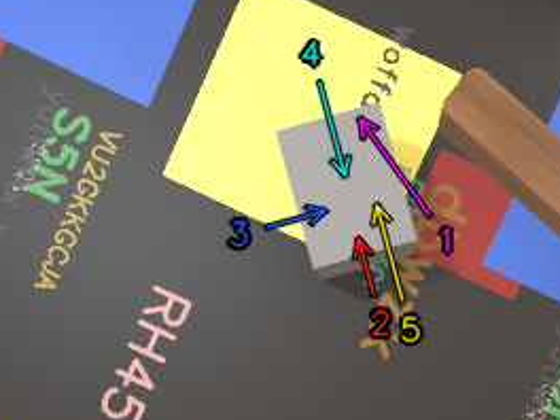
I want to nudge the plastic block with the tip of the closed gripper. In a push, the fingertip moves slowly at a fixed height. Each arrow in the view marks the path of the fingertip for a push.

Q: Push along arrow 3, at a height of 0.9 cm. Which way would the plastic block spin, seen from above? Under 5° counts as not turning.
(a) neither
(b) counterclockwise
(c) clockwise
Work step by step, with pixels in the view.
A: The push goes from [266, 227] to [325, 210].
In the view, it goes mostly right.
The center of mass is at [348, 197]. Projected to the push's height, it's at [349, 202].
The push's line passes through the center of mass.
Pushing right, through the center of mass, slides it with almost no turn.
Answer: a
